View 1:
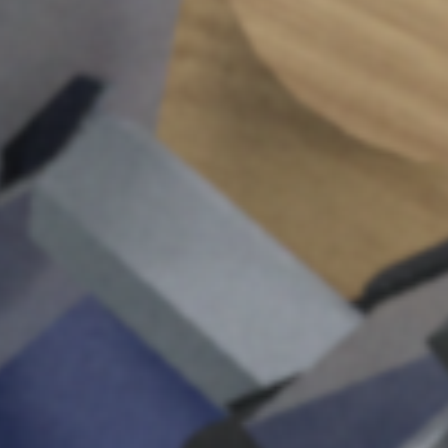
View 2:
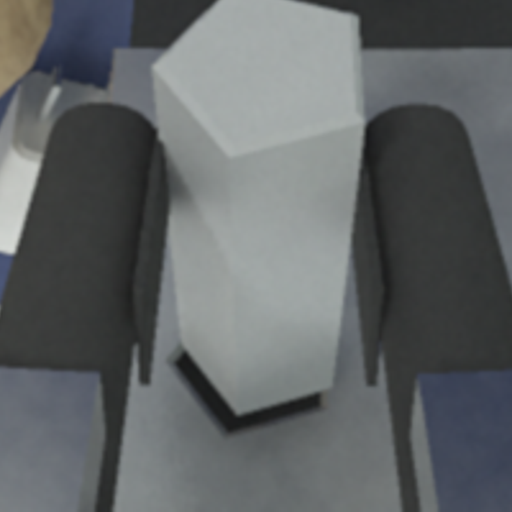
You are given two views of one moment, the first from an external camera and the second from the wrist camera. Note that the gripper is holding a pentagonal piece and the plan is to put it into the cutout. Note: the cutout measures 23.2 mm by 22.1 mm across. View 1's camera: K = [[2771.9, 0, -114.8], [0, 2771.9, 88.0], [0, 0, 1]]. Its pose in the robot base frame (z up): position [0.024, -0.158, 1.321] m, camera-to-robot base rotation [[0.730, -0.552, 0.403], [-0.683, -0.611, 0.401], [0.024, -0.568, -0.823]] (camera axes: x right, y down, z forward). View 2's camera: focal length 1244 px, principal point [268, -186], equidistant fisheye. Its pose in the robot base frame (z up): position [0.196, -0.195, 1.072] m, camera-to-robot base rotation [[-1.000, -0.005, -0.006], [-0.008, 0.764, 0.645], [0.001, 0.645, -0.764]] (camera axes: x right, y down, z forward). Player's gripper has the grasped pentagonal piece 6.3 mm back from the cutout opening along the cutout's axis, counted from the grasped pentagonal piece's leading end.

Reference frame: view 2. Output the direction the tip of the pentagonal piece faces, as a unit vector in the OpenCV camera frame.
[-0.01, 0.76, 0.64]
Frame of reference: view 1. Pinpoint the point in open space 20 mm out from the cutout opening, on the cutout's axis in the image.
[152, 224]
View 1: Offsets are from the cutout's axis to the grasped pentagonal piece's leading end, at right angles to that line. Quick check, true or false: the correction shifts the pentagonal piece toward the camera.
False
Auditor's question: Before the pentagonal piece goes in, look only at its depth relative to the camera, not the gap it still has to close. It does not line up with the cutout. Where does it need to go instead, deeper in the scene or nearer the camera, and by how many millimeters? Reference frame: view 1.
Deeper in the scene, 1.0 mm
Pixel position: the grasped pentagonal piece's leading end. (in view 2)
[264, 346]
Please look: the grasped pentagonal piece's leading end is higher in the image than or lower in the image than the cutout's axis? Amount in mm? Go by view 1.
Lower, 1.1 mm
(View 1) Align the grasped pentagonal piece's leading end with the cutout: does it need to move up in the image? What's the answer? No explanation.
Yes
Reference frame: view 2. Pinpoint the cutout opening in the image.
[254, 361]
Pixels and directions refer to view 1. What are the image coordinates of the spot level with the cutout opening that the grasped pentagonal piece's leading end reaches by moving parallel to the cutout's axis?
[44, 139]
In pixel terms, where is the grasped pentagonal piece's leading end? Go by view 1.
[76, 167]
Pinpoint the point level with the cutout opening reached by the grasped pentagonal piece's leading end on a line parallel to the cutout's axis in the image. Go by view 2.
[263, 364]
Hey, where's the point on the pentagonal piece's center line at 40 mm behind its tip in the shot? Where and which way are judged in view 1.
[285, 350]
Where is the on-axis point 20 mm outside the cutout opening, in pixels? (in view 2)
[254, 302]
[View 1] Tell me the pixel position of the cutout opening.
[51, 136]
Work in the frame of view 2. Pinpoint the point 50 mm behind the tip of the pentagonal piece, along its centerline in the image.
[266, 159]
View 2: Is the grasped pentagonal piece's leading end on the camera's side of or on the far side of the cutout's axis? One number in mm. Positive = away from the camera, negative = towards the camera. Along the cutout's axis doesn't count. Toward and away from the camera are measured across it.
-0.4
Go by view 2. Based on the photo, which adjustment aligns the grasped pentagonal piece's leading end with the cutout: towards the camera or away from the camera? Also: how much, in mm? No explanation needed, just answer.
Away, 0.4 mm
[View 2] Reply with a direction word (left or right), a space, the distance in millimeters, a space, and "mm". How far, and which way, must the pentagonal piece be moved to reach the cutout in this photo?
left 1.4 mm
